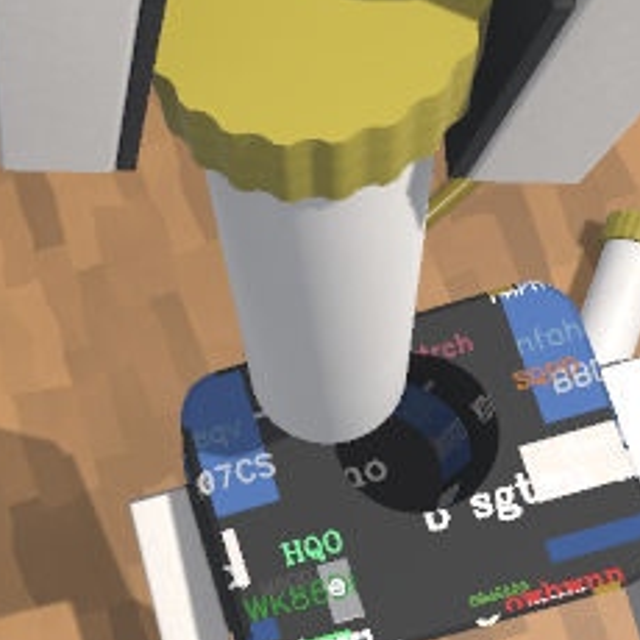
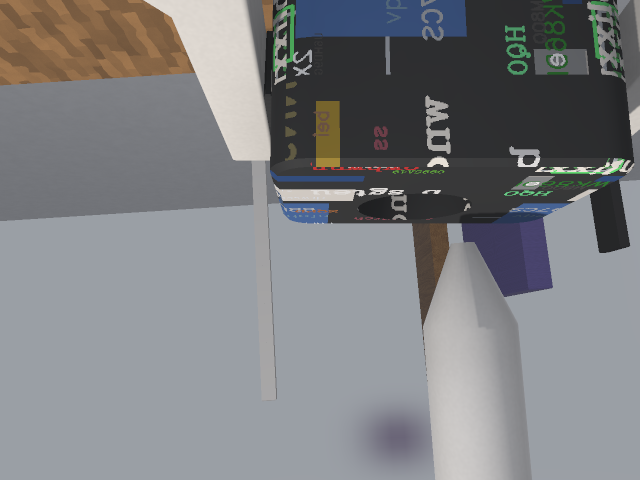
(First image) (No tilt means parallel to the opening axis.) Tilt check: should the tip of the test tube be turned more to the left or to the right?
left

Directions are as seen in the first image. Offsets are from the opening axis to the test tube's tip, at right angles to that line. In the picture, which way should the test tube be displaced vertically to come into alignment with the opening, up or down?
Down

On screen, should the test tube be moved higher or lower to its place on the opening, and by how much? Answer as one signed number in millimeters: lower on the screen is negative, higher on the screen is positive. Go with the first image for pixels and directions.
-2.5 mm

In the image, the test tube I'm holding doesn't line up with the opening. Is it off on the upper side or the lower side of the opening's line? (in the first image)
upper

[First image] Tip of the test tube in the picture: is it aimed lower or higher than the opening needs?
lower

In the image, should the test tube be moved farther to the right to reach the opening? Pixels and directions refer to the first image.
Yes

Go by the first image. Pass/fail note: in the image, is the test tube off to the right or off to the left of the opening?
Off to the left

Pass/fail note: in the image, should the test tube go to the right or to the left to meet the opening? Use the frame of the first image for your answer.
To the right
